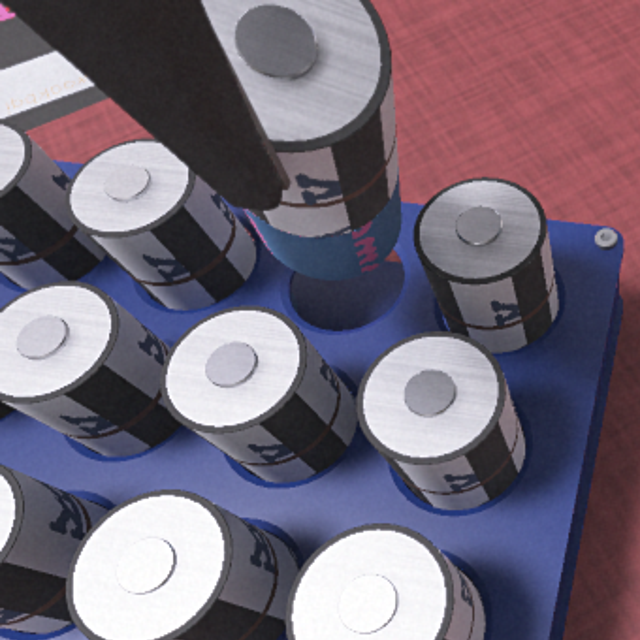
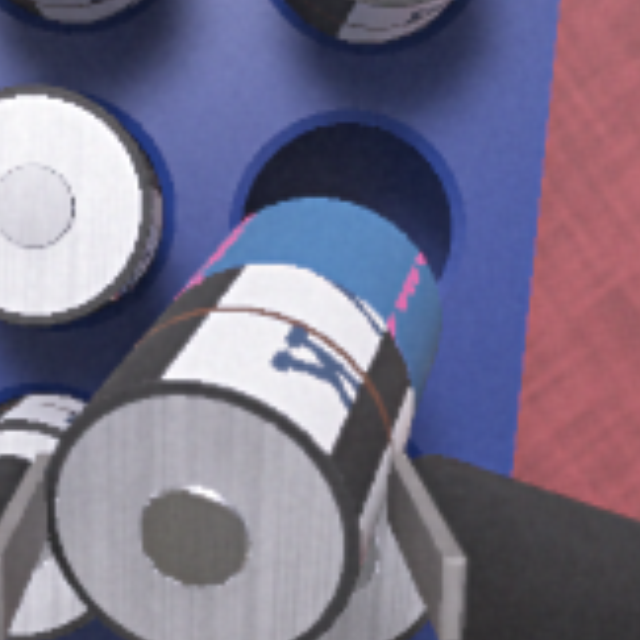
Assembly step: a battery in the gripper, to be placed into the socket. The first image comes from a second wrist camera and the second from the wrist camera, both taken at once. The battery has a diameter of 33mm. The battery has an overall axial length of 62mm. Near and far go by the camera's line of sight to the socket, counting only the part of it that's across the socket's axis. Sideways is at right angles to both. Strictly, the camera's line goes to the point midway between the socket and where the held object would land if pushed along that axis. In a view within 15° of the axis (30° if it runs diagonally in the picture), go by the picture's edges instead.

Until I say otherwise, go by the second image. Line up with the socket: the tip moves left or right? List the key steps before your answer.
Tip at [320, 315], socket at [347, 231]
Gap along the axis ≈ 36.0 mm
Pushed straight in, it lands at [304, 304]
Its miss has a component of 41.8 px left
Scale that way ≈ 6.25 px/mm
Offset = 41.8 / 6.25 = 6.7 mm
=> Right

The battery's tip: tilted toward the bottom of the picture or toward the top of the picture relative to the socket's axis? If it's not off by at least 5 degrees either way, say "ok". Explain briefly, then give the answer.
Tip at [320, 315]
50 mm back along its center line: [225, 483]
If it were straight, that would be at [356, 339]
The difference has a component of 148.0 px toward the bottom of the picture
At about 9.62 px/mm, that's 148.0 / 9.62 = 15.4 mm
Its back end leans asin(15.4 / 50) = 18° that way, so its tip points toward the top of the picture
=> Up

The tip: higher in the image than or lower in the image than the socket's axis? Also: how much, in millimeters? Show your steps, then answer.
Tip at [320, 315], socket at [347, 231]
Gap along the axis ≈ 36.0 mm
Pushed straight in, it lands at [304, 304]
Its miss has a component of 73.4 px toward the bottom of the picture
Scale that way ≈ 6.31 px/mm
Offset = 73.4 / 6.31 = 11.6 mm
=> Lower, 11.6 mm
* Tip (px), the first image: [329, 213]
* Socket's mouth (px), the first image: [345, 279]
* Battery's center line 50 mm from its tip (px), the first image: [290, 88]
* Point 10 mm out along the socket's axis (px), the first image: [331, 256]
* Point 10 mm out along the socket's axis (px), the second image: [353, 230]
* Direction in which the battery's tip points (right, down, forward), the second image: [0.26, -0.45, 0.85]
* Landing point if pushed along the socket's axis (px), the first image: [379, 301]

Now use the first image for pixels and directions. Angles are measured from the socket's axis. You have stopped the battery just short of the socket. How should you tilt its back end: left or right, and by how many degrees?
Left, 5°

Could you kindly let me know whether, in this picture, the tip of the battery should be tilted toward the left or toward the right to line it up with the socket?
The tip should be tilted toward the right.

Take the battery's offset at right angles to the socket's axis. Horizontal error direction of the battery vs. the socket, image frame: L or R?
R

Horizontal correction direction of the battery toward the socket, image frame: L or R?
L

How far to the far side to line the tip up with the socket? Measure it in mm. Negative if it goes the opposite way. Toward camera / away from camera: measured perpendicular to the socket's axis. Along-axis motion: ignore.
12.4

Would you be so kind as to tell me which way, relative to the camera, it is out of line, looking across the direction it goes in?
Toward the camera
